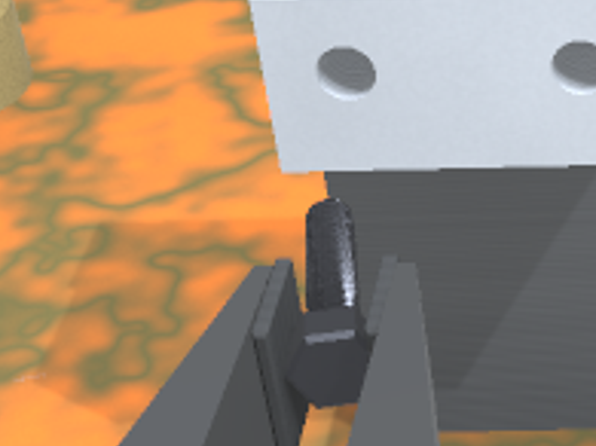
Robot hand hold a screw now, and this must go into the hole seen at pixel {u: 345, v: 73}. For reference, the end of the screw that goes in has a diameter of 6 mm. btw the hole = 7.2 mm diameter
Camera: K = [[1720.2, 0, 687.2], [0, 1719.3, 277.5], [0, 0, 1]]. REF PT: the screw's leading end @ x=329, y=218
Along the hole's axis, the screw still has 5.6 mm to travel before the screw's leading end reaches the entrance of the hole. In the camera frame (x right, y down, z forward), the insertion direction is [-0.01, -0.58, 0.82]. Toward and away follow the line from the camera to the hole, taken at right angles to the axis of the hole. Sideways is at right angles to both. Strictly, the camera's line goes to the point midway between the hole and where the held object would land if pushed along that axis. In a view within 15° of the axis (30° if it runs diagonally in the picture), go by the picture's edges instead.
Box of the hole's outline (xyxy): [315, 46, 375, 99]
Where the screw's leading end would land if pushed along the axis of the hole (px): x=336, y=194
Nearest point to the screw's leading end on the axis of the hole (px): x=338, y=96

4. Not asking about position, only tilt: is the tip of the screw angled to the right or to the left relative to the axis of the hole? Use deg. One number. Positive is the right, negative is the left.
-8

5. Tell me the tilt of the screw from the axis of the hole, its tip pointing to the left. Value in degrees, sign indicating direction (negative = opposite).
8

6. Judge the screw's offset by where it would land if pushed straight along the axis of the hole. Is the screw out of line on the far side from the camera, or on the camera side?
On the far side from the camera, 17.3 mm.

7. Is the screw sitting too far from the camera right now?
Yes

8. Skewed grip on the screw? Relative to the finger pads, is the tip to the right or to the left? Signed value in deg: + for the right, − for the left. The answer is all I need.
-11

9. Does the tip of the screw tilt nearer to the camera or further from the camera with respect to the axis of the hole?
Further
